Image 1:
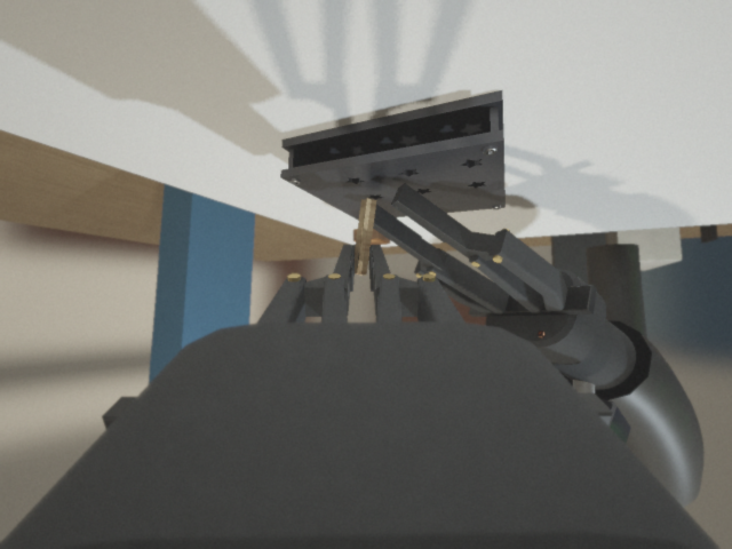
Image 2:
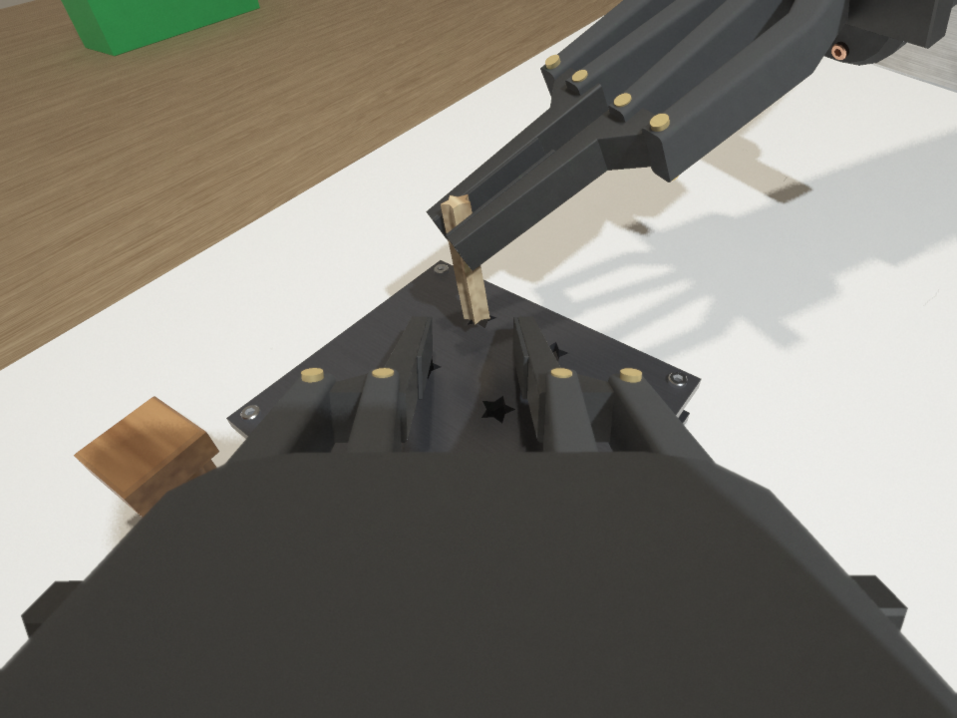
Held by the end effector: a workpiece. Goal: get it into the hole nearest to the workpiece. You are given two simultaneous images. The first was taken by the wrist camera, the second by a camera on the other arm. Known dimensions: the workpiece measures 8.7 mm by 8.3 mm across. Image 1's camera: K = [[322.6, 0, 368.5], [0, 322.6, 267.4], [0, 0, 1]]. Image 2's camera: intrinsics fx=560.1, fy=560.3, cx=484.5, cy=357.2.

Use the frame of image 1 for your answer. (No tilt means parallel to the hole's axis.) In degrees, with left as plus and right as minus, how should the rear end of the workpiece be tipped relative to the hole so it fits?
-7°
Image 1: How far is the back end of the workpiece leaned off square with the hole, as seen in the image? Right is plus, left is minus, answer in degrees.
-7°
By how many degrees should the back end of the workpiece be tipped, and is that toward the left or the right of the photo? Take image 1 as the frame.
7°, toward the right.
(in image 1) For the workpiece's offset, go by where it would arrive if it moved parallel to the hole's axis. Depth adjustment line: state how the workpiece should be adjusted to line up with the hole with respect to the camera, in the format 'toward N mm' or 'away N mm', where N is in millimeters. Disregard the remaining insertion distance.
toward 5 mm
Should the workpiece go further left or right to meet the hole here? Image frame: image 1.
left
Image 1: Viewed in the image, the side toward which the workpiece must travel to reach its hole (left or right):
Left
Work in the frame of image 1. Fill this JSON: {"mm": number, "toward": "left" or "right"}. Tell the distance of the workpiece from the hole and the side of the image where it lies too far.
{"mm": 8, "toward": "right"}
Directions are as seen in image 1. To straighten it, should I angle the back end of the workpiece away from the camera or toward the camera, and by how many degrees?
Toward the camera, 2 degrees
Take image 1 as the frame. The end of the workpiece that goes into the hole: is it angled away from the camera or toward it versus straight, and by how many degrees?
Toward the camera, 2°
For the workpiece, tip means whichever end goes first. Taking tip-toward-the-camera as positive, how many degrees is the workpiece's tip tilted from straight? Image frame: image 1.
2 degrees
